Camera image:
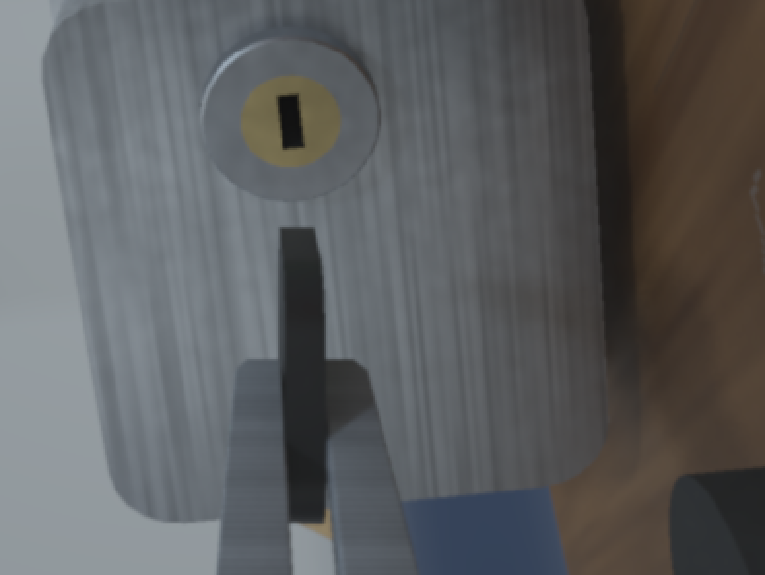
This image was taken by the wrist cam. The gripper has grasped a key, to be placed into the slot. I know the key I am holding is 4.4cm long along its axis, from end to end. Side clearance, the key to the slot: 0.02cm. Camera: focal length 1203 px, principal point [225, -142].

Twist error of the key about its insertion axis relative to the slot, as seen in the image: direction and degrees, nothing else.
clockwise 7°
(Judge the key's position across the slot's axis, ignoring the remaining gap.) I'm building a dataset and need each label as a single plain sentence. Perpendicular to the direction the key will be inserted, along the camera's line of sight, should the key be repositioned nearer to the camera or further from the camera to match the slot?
It should be repositioned nearer to the camera.
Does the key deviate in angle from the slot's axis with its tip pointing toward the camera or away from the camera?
Away
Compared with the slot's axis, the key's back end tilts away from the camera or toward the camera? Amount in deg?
18 degrees toward
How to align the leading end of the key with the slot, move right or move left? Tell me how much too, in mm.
2.3 mm right
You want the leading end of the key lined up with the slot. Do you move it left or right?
Right
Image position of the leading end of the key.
[287, 270]
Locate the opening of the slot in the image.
[290, 121]
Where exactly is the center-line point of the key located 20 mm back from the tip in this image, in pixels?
[294, 322]
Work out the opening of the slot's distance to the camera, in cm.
16.4 cm
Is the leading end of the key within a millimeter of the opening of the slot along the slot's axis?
No
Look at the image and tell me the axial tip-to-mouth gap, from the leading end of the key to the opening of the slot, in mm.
14.9
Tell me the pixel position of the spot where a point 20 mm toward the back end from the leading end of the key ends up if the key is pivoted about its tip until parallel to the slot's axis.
[296, 377]
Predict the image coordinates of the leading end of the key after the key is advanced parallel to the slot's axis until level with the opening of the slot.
[282, 207]
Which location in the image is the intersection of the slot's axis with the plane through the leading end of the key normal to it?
[296, 177]
